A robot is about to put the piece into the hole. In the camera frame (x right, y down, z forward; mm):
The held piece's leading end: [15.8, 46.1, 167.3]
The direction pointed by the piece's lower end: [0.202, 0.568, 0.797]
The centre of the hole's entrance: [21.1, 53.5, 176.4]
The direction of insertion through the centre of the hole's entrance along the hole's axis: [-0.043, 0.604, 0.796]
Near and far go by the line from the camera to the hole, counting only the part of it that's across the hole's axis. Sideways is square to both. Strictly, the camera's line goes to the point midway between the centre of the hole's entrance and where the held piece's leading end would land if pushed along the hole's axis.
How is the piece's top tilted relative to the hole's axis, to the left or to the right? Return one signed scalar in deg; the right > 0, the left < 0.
-12

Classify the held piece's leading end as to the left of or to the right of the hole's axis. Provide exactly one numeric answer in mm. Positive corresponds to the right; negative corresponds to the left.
-5.6

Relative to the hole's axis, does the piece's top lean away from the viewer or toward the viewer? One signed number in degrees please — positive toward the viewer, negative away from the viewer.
+7
